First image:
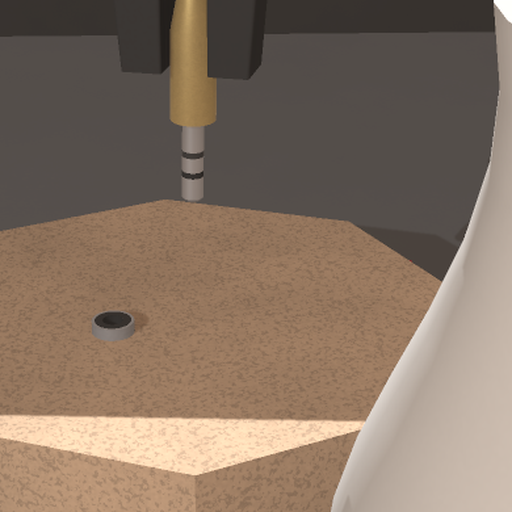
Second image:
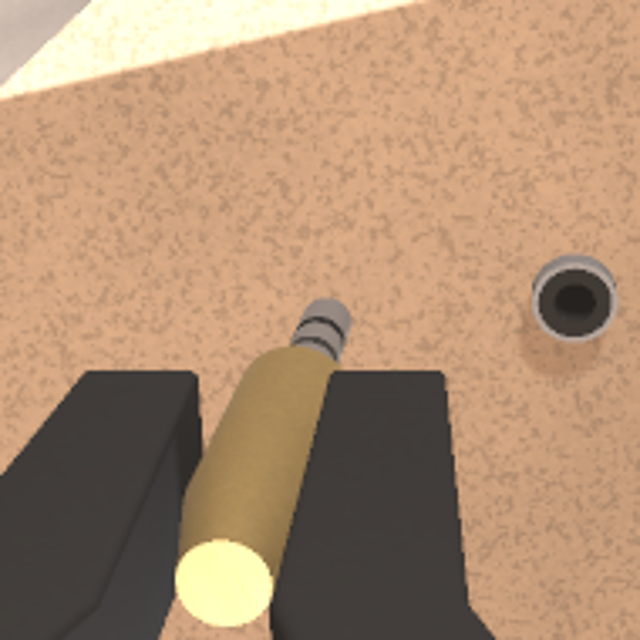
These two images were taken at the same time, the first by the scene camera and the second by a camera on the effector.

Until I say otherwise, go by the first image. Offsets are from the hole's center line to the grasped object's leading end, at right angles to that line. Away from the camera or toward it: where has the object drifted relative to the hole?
Toward it
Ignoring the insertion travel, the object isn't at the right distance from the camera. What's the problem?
It's too close to the camera.
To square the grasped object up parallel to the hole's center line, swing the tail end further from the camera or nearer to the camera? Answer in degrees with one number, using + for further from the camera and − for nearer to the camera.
2
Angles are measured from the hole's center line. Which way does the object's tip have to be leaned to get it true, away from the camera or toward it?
Toward
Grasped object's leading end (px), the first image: (192, 198)
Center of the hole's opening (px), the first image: (112, 320)
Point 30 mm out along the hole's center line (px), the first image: (107, 165)
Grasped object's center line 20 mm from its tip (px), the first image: (193, 82)
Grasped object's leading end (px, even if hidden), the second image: (328, 318)
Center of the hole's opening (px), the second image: (575, 303)
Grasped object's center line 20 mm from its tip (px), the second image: (279, 443)
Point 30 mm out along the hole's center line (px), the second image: (588, 460)
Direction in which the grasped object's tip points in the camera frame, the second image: [0.03, -0.30, 0.95]
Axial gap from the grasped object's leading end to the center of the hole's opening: 30 mm
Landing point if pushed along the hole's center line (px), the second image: (366, 185)
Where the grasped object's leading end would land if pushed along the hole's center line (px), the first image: (195, 362)
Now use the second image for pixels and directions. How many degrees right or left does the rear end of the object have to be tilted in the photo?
2° right.
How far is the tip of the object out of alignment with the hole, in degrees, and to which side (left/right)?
2 degrees, right
